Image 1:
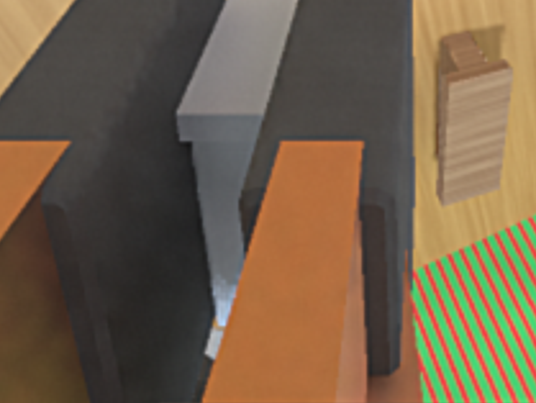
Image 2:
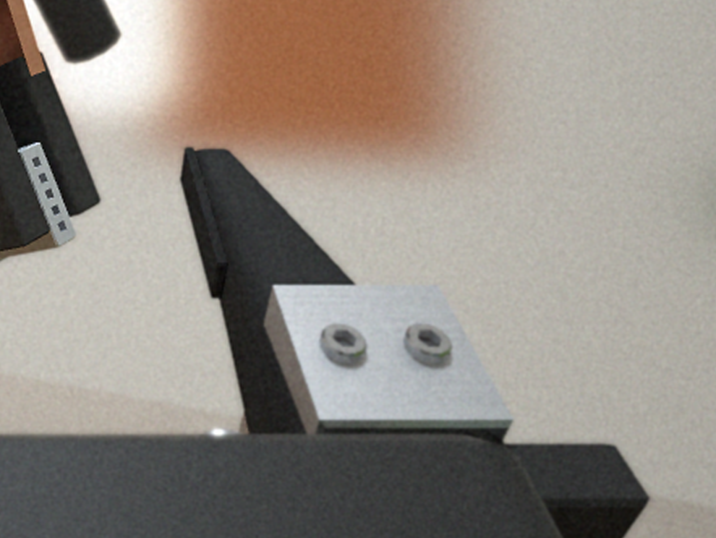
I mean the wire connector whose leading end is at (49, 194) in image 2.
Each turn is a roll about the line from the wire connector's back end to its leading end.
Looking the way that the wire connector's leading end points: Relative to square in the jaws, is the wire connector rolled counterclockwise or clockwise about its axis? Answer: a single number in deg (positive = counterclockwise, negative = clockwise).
0
